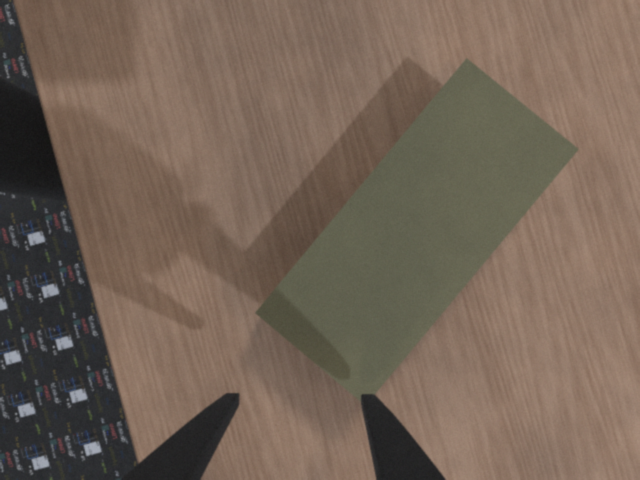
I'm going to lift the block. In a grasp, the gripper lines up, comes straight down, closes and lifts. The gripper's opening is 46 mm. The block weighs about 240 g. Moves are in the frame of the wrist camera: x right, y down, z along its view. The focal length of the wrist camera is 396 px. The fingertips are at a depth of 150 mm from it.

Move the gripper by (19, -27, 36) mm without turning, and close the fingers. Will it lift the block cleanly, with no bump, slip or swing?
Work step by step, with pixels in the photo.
Open fingertips: (295, 310) and (393, 311)
Their height above the table: 10 mm
Way in: a finger hits the block at (411, 325).
Answer: No

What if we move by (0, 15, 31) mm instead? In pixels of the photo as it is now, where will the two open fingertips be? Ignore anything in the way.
(253, 403) and (354, 404)

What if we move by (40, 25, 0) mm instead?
(344, 466) and (466, 467)
